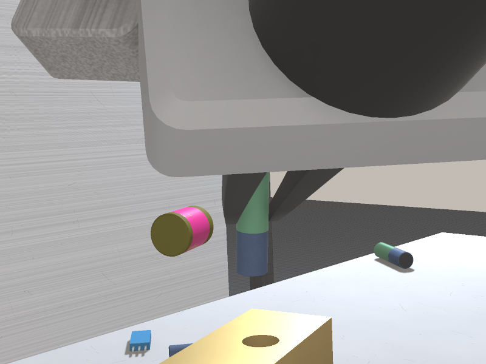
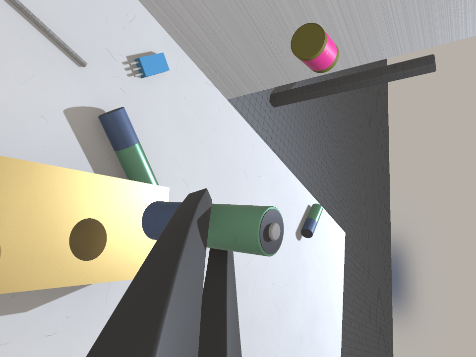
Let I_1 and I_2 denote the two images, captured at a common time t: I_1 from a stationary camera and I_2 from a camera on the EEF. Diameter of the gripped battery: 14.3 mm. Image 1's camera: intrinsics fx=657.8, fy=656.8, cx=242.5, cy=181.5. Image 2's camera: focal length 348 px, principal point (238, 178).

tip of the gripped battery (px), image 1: (251, 271)
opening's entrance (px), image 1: (260, 340)
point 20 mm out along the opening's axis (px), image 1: (258, 296)
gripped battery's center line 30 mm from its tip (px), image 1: (252, 207)
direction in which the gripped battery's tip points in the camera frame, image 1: [-0.01, 0.98, 0.19]
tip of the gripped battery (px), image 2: (156, 220)
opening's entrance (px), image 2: (88, 239)
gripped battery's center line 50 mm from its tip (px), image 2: (272, 231)
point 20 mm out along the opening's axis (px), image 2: (122, 239)
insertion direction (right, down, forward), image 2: [-0.84, 0.09, 0.53]
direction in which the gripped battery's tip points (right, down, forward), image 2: [-0.80, 0.01, 0.60]
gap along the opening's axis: 28.8 mm
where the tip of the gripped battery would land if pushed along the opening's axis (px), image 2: (106, 222)
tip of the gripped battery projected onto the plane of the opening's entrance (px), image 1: (254, 333)
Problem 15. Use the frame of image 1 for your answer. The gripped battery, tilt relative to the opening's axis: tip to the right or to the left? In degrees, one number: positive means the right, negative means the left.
-3.0
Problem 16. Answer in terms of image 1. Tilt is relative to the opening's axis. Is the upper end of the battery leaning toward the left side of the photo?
No
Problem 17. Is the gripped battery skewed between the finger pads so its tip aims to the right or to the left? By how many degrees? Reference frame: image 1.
left, 1.6°
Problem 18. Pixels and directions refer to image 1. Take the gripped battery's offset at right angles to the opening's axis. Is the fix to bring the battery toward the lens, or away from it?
Toward the lens, 10.1 mm.
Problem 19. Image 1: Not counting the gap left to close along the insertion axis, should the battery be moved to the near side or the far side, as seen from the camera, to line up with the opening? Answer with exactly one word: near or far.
near
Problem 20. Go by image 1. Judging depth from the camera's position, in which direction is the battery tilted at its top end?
Toward the camera's position
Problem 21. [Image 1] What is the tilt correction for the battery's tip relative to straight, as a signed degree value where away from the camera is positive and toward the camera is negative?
-6.0°
